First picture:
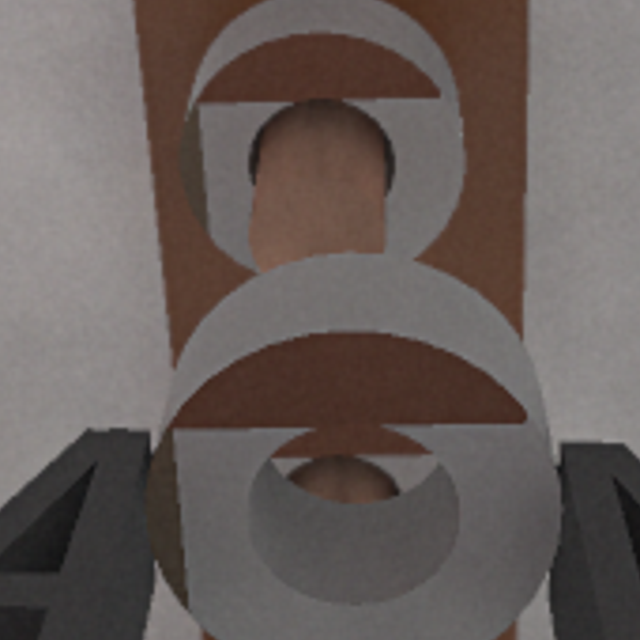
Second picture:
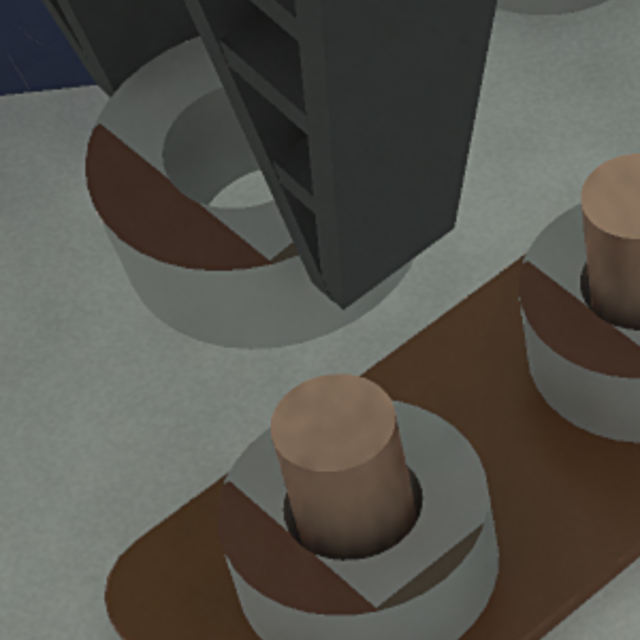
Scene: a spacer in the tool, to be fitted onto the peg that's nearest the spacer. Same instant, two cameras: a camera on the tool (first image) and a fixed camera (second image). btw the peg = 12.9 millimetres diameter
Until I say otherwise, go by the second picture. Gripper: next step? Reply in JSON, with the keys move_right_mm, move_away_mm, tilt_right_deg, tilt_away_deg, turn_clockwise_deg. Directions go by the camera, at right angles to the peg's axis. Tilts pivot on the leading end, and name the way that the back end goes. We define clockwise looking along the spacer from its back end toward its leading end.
{"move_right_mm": 0.8, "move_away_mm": -3.9, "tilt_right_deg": 5, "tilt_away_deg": 3, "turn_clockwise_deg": 0}
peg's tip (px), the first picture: (317, 237)
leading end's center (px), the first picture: (355, 421)
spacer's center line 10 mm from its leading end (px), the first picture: (353, 497)
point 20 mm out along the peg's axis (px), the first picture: (309, 363)
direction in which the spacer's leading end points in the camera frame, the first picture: [0.02, -0.36, 0.93]
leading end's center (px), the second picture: (276, 226)
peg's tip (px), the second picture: (333, 422)
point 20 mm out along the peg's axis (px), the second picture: (302, 296)
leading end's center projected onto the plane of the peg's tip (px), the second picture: (318, 395)
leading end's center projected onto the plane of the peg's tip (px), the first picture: (358, 248)
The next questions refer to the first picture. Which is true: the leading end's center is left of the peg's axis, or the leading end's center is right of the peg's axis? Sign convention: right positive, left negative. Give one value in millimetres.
4
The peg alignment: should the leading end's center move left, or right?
left
